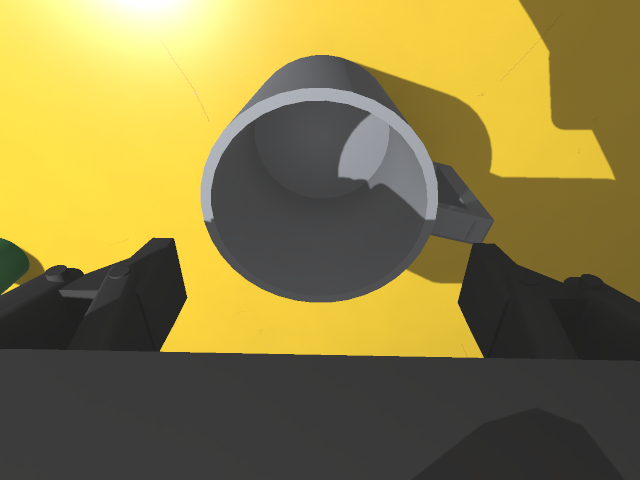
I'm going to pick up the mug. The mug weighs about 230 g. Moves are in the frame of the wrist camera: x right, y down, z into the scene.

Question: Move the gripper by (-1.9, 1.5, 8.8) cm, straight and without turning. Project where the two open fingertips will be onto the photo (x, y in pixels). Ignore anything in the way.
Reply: (207, 285) and (367, 288)

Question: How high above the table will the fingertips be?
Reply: 4.7 cm

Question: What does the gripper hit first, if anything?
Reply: Nothing

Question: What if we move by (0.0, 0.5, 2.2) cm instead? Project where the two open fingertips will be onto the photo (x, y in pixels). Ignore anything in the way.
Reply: (203, 279) and (441, 283)

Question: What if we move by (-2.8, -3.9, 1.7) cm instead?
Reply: (119, 153) and (365, 157)

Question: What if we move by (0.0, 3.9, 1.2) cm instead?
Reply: (194, 381) and (450, 386)

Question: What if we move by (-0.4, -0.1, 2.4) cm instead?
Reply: (193, 261) and (428, 265)

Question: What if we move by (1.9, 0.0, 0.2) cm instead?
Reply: (243, 269) and (523, 274)

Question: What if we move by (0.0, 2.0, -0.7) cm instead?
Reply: (173, 343) and (475, 348)

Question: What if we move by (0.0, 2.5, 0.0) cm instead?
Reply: (181, 350) and (464, 356)

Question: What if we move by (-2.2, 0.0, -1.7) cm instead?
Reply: (73, 275) and (405, 280)
